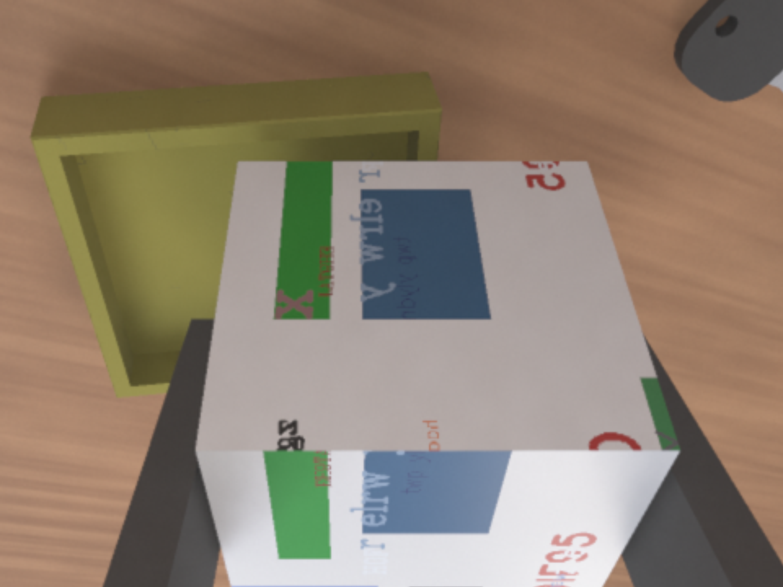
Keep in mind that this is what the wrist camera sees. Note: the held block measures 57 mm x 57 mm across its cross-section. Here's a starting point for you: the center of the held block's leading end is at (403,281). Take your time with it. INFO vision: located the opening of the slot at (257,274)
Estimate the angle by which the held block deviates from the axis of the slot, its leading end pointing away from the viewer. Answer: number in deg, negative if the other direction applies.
-2
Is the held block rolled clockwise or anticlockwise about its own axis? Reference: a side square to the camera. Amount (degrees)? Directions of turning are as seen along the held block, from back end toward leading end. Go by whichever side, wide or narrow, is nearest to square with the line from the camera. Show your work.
Across its leading end, its midline runs from (253,281) to (553,281)
Square to the camera, that would run from (255,291) to (555,271)
So it's rolled about 6° clockwise
Answer: Clockwise, 6°
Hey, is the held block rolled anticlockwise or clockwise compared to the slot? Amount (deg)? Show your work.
Across its leading end, its midline runs from (253,281) to (553,281)
Matched to the slot, that would run from (253,281) to (553,281)
So it's rolled about 0°
Answer: 0°
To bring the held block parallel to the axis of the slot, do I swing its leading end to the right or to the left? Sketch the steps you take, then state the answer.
Leading end at (403,281)
50 mm back along its center line: (419,525)
If it were straight, that would be at (461,515)
The difference has a component of 42.5 px to the left
At about 6.79 px/mm, that's 42.5 / 6.79 = 6.3 mm
Its back end leans asin(6.3 / 50) = 7° that way, so its leading end points to the right
Answer: Left
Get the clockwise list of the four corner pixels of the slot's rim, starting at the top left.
(59,155), (419,130), (403,360), (130,386)
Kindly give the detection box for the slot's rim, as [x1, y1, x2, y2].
[59, 130, 419, 386]
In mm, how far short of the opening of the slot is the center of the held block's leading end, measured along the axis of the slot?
7.1 mm
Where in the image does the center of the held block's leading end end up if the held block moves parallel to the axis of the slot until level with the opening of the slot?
(397,257)
